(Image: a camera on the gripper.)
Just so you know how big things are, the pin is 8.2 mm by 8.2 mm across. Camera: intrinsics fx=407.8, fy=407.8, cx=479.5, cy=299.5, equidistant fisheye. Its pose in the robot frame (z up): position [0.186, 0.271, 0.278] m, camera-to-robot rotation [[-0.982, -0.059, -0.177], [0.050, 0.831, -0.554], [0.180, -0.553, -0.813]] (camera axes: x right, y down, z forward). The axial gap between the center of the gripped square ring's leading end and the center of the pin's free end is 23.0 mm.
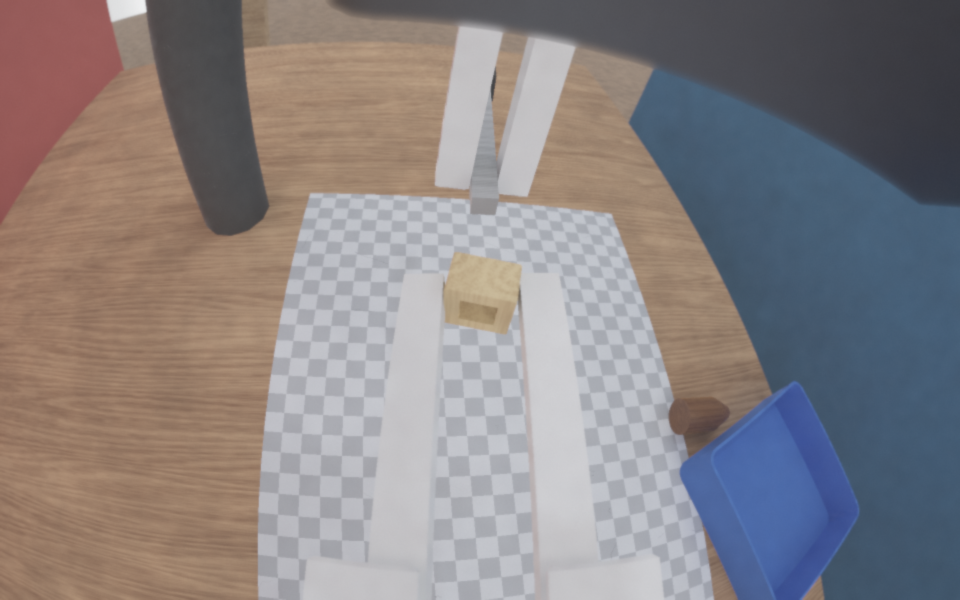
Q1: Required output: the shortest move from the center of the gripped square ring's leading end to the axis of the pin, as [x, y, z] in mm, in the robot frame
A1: [0.2, 0.5, 3.8]
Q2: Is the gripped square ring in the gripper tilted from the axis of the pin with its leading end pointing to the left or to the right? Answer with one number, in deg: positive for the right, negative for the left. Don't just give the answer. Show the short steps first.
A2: Leading end at [484, 276]
10 mm back along its center line: [478, 306]
If it were straight, that would be at [486, 307]
The difference has a component of 7.2 px to the left
At about 3.62 px/mm, that's 7.2 / 3.62 = 2.0 mm
Its tail end leans asin(2.0 / 10) = 12° that way, so its leading end points to the right
Answer: 12
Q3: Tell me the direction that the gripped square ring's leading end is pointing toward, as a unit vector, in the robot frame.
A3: [-0.21, -0.97, 0.08]
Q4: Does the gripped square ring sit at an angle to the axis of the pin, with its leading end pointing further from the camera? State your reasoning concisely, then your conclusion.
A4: If it were straight, the gripped square ring would be seen about 60° from end-on
It's seen about 56° from end-on
Its tail end leans 60 - 56 = 4° nearer to the camera, so its leading end points further from the camera
Answer: Yes
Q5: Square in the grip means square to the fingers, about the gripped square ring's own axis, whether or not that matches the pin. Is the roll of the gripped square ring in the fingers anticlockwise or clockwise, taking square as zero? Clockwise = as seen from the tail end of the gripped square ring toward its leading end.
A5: Clockwise
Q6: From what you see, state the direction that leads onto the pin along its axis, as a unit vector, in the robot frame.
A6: [0.00, -0.99, 0.13]
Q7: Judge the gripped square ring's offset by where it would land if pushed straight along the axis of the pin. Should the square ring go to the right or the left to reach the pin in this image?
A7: The right
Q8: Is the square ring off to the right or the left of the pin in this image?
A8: The left
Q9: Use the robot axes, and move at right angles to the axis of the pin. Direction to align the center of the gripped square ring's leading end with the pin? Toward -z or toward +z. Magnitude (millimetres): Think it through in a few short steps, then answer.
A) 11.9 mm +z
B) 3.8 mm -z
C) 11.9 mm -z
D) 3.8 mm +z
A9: Move to the right ≈ 0.6 mm, along [-0.98, 0.03, 0.22]
Move further from the camera ≈ -3.8 mm, along [-0.22, -0.12, -0.97]
z: 0.6 × 0.22 + -3.8 × -0.97 = 3.8 mm
Answer: D
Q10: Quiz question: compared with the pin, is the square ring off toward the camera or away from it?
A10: Away from it
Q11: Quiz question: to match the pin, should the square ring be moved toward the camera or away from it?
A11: Toward it
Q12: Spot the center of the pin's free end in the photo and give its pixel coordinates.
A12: [484, 206]
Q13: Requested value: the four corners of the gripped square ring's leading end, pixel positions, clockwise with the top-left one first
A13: [453, 250], [523, 264], [512, 299], [451, 287]
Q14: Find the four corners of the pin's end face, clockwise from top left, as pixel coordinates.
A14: [472, 197], [499, 198], [495, 215], [470, 214]
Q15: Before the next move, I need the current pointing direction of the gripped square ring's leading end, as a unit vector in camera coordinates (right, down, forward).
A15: [0.17, -0.84, 0.51]
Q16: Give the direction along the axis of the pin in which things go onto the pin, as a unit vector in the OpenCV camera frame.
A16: [-0.03, -0.89, 0.45]
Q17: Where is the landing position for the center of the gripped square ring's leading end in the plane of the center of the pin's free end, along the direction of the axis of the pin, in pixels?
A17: [482, 214]
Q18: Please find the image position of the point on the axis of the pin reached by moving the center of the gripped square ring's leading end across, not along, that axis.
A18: [486, 269]
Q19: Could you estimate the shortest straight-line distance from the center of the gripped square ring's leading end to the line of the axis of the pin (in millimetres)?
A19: 3.8
